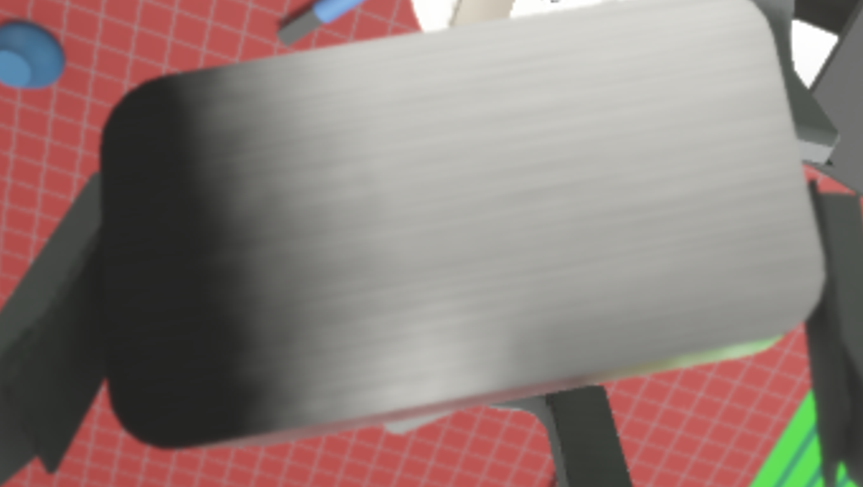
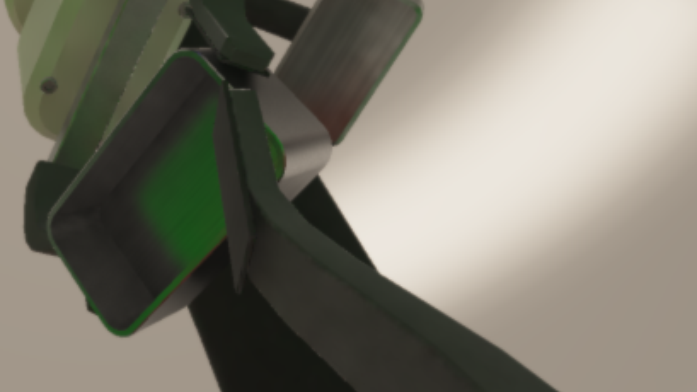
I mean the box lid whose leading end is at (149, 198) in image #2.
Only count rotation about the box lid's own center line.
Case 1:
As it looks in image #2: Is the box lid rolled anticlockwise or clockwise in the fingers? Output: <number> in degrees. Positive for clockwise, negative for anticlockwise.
12
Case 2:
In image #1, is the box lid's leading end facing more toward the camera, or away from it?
away
